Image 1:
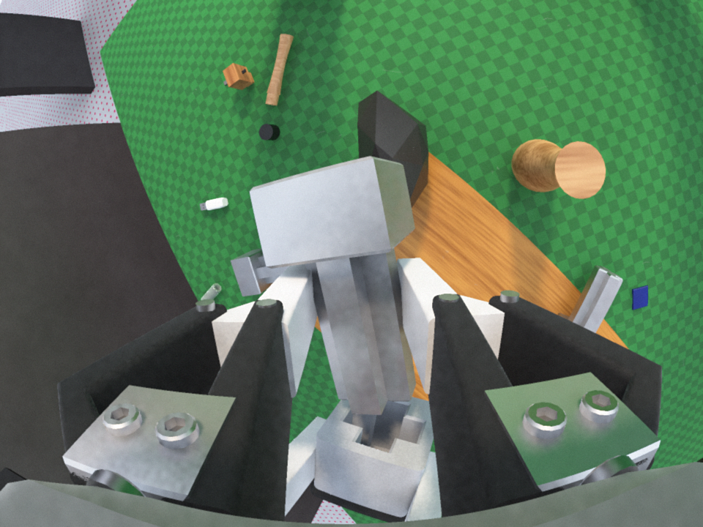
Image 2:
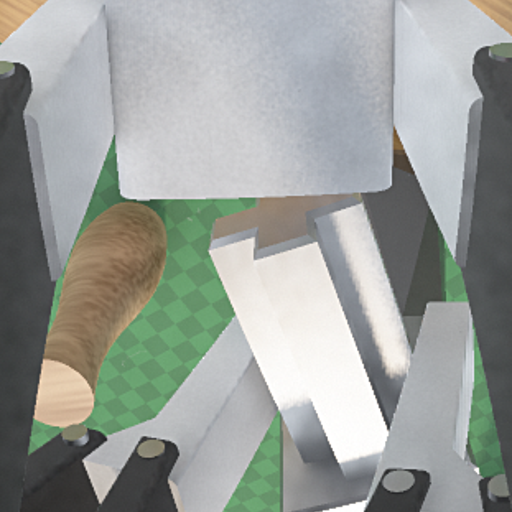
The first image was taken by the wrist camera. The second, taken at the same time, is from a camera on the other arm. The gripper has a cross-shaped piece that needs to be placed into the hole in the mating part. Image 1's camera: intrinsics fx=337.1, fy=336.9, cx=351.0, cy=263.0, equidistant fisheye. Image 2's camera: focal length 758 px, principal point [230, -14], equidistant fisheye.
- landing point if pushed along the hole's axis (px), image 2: [280, 146]
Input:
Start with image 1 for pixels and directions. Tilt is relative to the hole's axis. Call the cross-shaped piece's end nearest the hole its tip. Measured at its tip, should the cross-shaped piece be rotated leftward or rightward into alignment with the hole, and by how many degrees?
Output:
Leftward, 18°
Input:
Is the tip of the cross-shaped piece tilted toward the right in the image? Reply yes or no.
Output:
yes
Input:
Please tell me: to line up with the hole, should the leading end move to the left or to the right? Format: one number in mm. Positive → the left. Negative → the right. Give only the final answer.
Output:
-4.3
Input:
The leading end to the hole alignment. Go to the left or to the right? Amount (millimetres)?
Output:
right, 4.3 mm
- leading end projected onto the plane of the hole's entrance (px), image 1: [373, 417]
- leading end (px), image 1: [377, 394]
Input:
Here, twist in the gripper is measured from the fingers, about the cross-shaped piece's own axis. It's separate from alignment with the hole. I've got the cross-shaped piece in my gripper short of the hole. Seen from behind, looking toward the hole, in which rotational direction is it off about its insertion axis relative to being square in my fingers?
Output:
Clockwise
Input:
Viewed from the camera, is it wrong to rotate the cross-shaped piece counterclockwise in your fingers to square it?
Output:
No
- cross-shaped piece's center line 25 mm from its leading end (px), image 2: [323, 317]
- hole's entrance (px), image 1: [384, 421]
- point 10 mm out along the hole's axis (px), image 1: [388, 402]
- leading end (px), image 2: [281, 208]
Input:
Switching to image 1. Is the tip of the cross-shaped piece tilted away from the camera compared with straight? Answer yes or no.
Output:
no
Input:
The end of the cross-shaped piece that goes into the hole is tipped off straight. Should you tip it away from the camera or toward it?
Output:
away
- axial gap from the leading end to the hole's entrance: 12.1 mm
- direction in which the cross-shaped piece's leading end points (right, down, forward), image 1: [0.20, 0.96, 0.18]
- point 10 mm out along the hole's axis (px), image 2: [256, 200]
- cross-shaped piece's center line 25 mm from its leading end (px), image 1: [366, 336]
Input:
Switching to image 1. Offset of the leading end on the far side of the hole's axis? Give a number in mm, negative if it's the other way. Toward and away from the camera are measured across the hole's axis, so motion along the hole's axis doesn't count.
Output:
1.1
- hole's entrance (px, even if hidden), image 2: [254, 147]
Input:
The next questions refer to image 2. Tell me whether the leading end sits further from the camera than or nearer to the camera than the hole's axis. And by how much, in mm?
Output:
further, 0.4 mm
